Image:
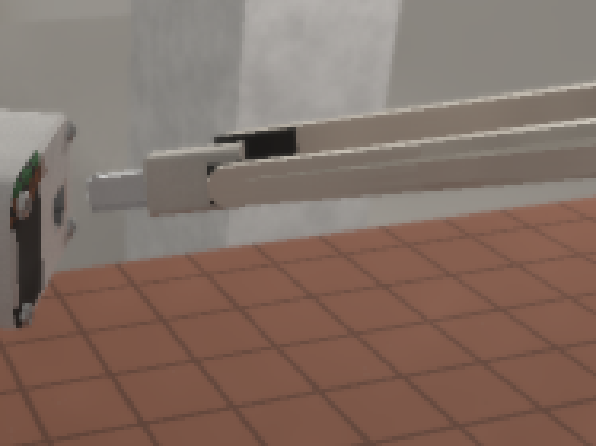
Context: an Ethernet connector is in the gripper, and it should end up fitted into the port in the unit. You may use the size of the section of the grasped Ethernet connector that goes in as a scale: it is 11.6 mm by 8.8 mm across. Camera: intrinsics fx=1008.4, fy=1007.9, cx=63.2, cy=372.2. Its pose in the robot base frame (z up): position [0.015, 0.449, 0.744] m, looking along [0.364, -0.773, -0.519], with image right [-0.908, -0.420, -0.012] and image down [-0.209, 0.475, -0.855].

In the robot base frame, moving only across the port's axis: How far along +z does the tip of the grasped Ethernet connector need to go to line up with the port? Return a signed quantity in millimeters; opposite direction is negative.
-5.5
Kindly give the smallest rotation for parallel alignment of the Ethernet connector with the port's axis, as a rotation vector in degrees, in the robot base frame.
[2, -10, 0]
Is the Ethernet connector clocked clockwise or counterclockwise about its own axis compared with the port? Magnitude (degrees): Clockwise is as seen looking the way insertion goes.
Unclear from this view: somewhere between 28° clockwise and 5° counterclockwise. A closer look or another angle would help.
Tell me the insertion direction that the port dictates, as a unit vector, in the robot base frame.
[0.97, 0.23, 0.00]
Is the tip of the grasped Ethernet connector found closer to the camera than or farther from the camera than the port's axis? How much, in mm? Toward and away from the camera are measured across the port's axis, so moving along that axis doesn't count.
Hard to tell from this view: probably between 8.0 mm closer and 10.0 mm farther. I'd look again from closer, or from another side.
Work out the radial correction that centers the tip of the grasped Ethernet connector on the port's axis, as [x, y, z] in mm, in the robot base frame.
[0.6, -2.6, -5.5]
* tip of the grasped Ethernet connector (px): (92, 190)
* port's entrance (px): (59, 204)
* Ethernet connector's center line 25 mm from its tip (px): (189, 179)
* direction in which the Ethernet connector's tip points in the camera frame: [-0.96, 0.06, 0.26]
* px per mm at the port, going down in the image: 3.9
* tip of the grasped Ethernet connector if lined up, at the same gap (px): (94, 206)
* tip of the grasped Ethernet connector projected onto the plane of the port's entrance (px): (56, 187)
